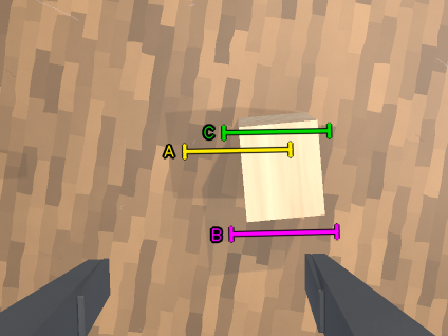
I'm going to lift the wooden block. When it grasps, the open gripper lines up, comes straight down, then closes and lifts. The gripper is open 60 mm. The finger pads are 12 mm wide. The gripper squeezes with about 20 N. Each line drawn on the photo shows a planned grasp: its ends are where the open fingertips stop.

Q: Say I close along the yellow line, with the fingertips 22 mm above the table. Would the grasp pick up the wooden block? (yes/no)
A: no
